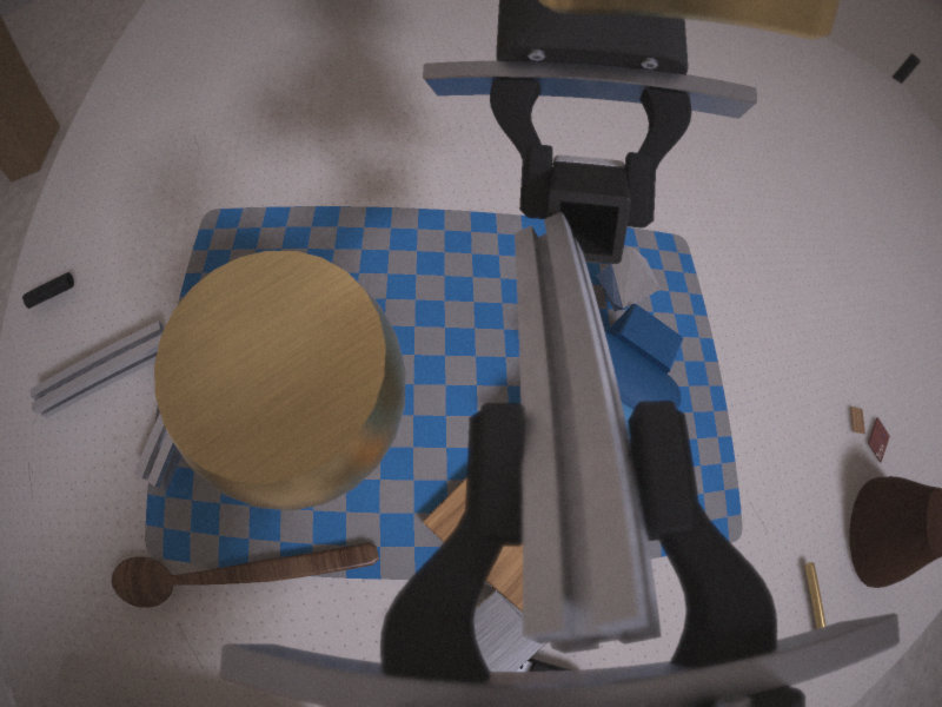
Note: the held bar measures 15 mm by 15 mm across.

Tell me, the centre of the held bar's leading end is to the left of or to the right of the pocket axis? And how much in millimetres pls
Left, 10.6 mm
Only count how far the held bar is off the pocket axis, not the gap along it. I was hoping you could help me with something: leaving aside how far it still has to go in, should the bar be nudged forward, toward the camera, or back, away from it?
forward
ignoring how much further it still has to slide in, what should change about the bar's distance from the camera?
make it closer
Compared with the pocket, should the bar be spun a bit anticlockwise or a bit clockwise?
clockwise
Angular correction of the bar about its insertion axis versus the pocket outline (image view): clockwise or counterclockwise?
clockwise
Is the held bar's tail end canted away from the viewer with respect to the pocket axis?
No
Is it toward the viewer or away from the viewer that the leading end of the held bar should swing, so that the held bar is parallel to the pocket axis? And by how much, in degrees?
Toward, 5.9°
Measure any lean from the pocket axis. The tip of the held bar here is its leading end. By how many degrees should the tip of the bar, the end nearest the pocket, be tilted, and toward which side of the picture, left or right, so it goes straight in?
8.9° to the right
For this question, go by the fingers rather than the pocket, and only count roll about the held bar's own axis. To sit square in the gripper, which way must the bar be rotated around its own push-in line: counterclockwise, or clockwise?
It must be rotated clockwise, by 27.6 degrees.
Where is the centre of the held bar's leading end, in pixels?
[549, 243]
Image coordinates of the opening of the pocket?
[586, 229]
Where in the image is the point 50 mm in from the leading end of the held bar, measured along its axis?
[568, 360]
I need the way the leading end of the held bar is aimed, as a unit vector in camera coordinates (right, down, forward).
[0.06, -0.67, 0.74]
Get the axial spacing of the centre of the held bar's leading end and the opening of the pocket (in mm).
3.2 mm
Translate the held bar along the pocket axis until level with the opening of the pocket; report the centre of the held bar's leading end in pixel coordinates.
[550, 237]
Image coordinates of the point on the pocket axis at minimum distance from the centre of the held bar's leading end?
[586, 235]
